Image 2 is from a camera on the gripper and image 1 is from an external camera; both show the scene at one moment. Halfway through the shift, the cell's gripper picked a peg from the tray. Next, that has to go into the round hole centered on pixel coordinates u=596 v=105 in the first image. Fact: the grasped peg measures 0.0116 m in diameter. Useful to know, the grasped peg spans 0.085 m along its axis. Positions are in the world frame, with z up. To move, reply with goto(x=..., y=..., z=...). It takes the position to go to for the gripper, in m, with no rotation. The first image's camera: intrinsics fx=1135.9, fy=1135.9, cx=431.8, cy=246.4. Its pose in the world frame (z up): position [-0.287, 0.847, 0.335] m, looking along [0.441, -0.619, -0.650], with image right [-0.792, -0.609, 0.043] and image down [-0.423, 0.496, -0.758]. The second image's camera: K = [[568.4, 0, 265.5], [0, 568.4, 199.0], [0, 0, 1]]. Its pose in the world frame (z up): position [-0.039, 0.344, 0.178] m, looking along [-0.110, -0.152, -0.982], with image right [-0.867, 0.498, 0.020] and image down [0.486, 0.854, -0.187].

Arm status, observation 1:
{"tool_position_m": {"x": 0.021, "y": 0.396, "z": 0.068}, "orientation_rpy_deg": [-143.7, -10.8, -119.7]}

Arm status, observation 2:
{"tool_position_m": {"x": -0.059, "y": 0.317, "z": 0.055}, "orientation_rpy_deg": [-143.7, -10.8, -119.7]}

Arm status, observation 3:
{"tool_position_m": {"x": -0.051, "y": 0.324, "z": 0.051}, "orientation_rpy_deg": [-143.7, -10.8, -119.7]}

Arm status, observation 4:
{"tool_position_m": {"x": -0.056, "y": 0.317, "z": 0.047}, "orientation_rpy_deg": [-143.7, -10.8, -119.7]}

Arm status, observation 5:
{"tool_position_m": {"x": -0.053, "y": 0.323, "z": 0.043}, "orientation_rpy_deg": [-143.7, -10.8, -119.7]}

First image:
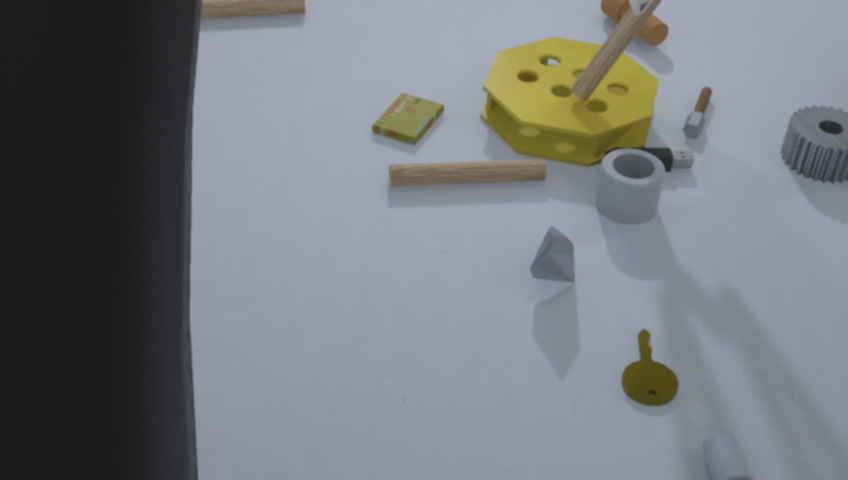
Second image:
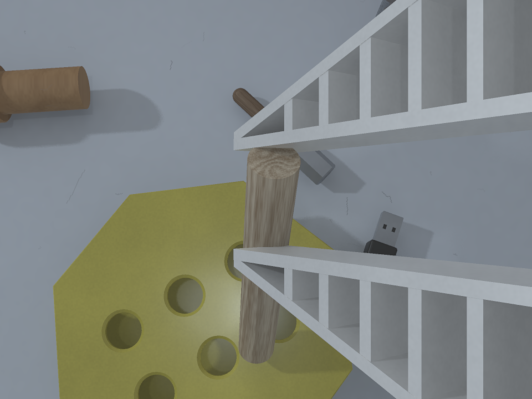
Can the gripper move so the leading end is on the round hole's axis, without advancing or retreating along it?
goto(x=-0.064, y=0.320, z=0.043)
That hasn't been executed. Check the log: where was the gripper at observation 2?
{"x": -0.059, "y": 0.317, "z": 0.055}
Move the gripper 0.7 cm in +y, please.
goto(x=-0.053, y=0.330, z=0.043)
